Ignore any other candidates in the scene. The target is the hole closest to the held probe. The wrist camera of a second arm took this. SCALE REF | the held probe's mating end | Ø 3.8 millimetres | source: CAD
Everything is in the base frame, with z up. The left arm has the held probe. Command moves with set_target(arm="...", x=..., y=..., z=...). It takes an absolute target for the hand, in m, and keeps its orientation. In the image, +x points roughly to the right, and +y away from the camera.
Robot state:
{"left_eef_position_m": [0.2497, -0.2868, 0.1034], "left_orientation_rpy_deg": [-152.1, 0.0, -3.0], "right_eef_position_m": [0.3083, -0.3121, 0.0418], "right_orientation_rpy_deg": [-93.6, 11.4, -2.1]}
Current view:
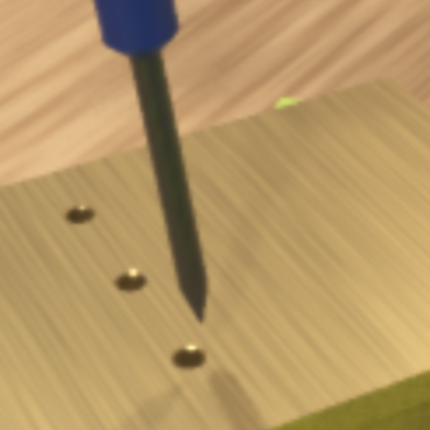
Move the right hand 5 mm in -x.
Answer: set_target(arm="right", x=0.3033, y=-0.3121, z=0.0418)

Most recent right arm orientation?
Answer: [-93.6, 11.4, -2.1]
